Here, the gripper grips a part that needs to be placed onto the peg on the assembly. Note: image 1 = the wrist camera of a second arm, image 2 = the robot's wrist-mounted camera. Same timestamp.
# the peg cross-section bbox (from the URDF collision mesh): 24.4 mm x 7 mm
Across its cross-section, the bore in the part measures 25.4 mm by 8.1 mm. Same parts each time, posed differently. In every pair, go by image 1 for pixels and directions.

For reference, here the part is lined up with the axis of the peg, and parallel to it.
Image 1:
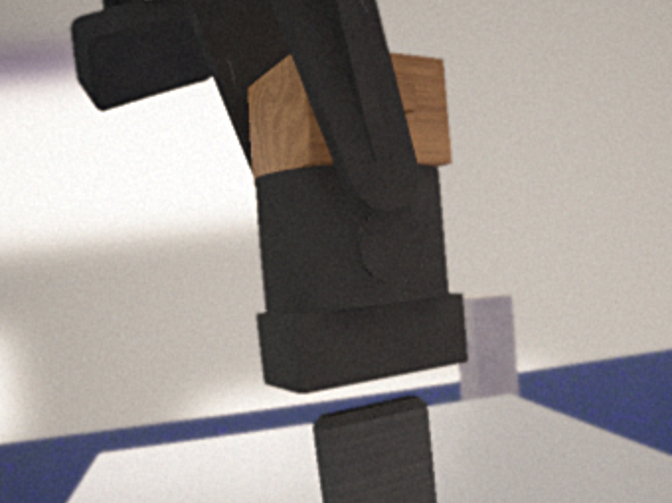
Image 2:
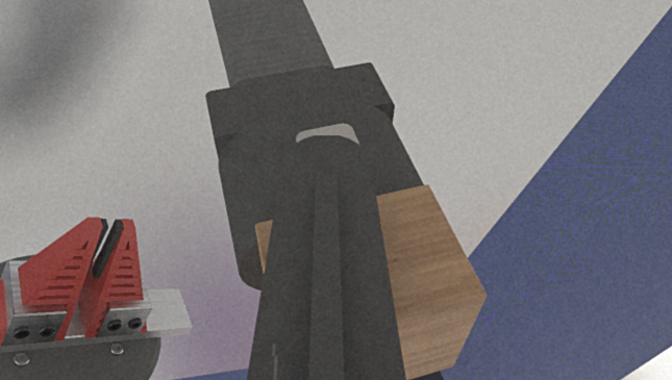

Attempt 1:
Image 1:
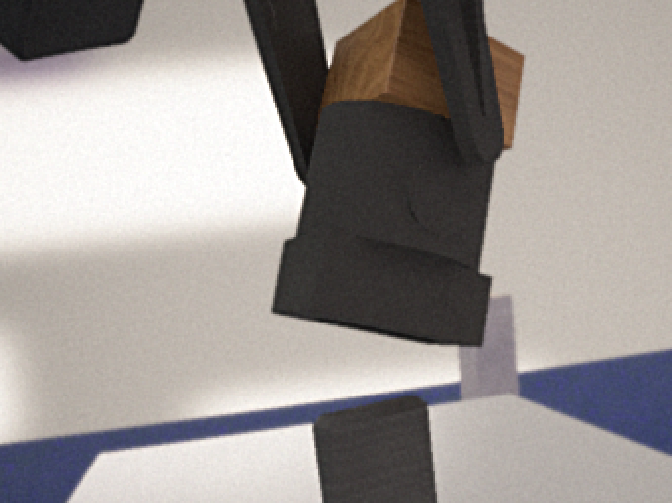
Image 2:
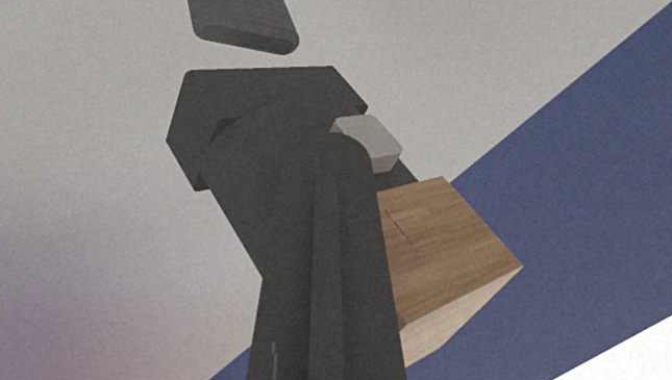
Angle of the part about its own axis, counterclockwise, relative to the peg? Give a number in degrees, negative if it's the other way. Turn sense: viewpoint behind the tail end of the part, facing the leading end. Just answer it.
0
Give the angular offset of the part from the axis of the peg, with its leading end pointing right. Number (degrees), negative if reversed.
-15
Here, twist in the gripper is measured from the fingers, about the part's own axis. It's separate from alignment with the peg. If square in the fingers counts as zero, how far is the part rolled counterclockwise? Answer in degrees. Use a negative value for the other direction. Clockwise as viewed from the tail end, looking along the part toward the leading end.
-23
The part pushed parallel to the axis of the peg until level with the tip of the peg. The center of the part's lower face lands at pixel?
(386, 409)

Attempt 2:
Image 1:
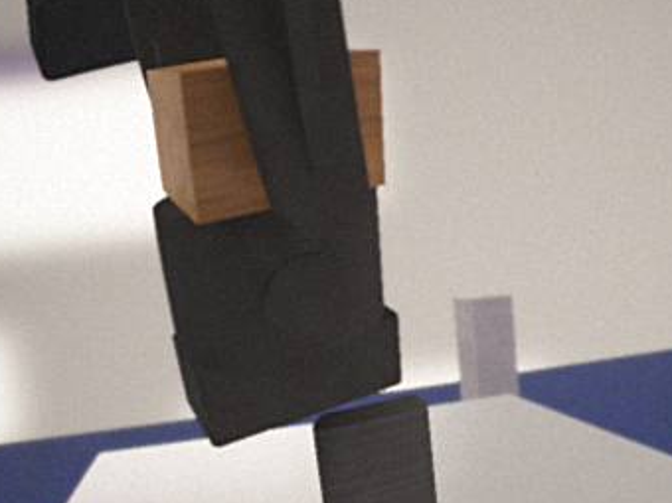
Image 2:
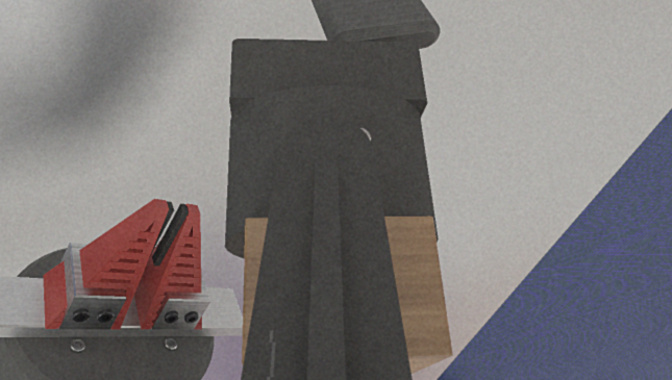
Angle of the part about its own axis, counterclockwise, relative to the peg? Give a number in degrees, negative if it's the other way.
-4
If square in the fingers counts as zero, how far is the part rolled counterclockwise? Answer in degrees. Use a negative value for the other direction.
-4
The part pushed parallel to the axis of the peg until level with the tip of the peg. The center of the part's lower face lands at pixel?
(297, 421)

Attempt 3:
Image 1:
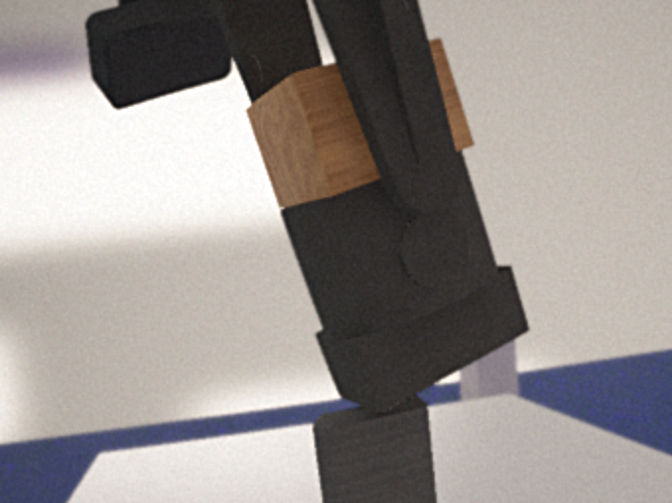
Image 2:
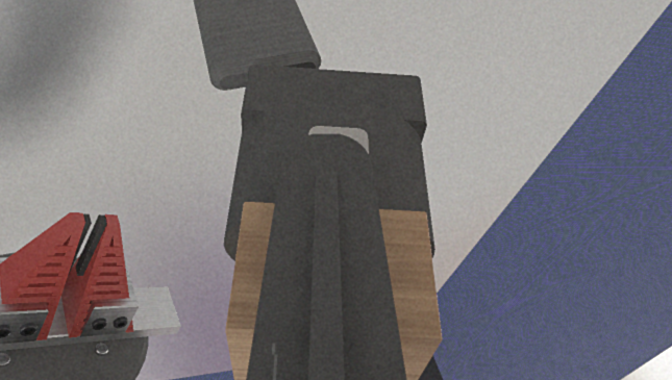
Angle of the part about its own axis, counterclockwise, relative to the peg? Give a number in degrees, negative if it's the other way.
-4
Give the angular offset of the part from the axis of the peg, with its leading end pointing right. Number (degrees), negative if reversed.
+14
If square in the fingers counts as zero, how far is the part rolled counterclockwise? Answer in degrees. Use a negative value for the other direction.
-4
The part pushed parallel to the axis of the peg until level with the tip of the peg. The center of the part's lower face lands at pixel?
(438, 396)

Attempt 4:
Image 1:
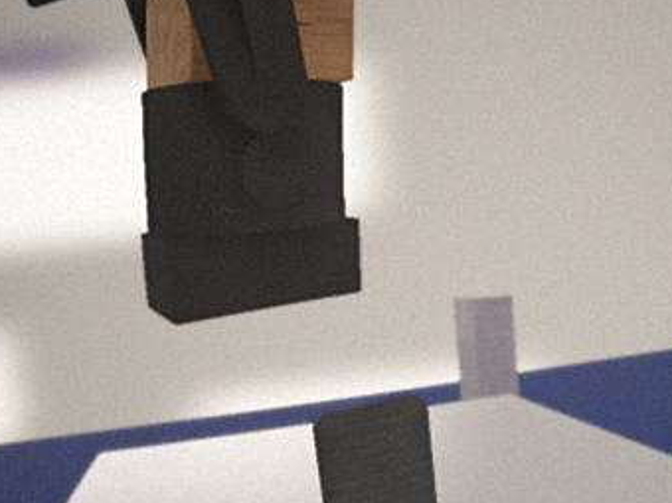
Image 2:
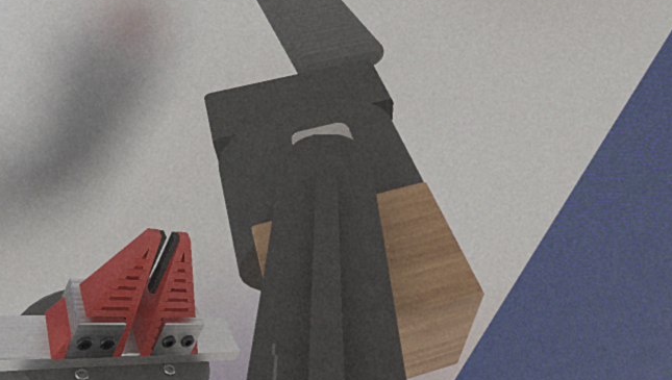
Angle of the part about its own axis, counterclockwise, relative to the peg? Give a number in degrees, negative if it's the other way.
+3
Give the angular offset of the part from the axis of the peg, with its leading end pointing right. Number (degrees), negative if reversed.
-2
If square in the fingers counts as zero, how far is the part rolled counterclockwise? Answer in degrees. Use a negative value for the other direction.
+3
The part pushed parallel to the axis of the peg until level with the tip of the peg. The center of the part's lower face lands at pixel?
(268, 421)

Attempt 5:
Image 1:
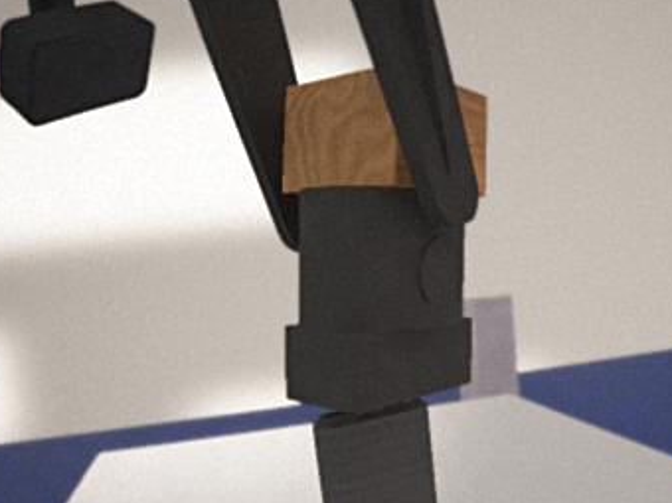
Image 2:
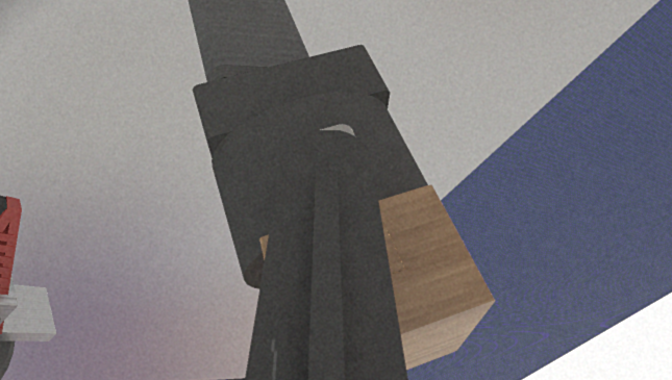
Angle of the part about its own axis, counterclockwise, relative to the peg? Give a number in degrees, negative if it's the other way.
+19
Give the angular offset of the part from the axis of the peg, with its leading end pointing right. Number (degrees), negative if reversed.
-6
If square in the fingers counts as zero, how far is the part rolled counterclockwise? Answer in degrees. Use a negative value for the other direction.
+2
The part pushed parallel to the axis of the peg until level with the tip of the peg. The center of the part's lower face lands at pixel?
(385, 402)
